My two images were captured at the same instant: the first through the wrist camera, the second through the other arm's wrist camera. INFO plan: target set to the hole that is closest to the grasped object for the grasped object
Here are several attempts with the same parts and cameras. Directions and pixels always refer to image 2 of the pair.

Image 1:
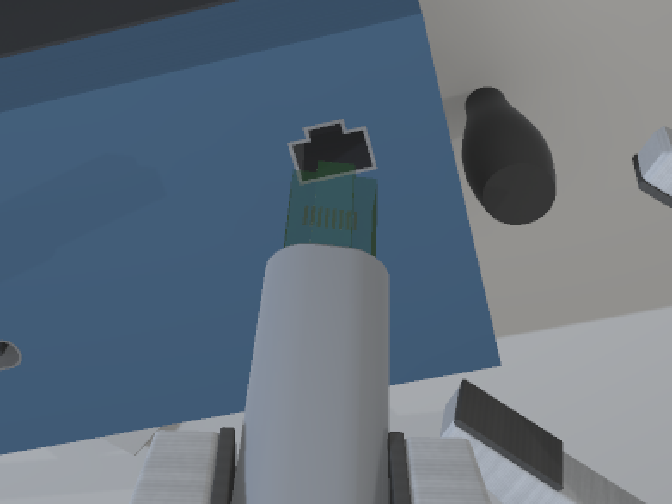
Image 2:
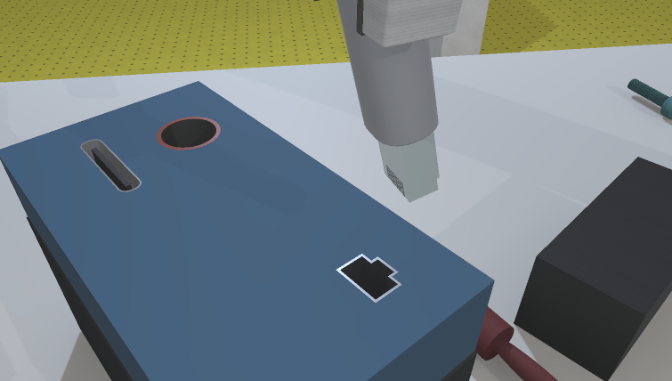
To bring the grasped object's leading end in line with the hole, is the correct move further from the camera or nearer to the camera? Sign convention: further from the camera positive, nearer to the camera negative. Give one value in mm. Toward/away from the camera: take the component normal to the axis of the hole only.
-5
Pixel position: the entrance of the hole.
(368,277)

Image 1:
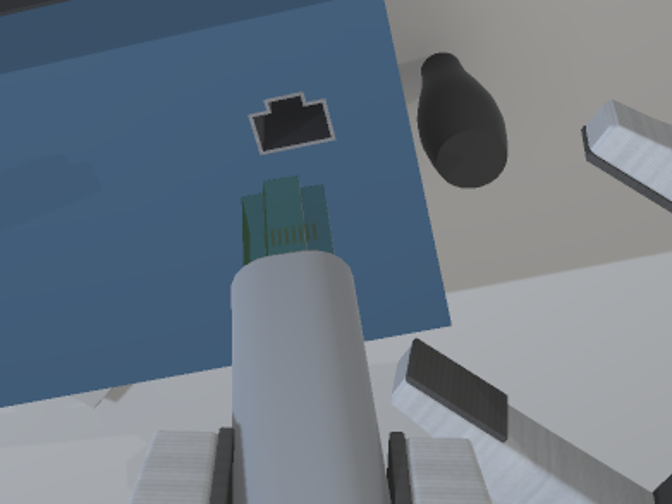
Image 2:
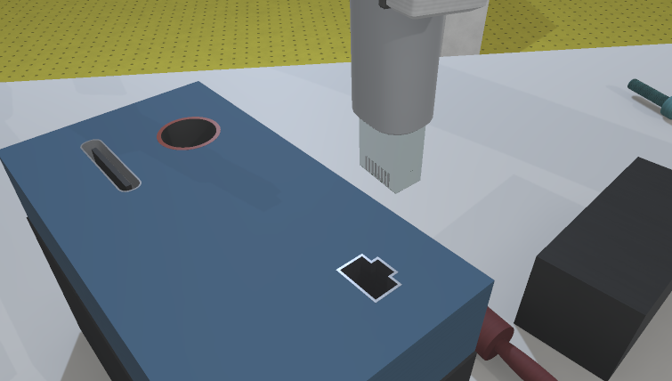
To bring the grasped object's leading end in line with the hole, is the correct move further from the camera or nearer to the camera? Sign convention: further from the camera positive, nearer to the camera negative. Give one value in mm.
-3
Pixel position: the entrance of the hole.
(368,277)
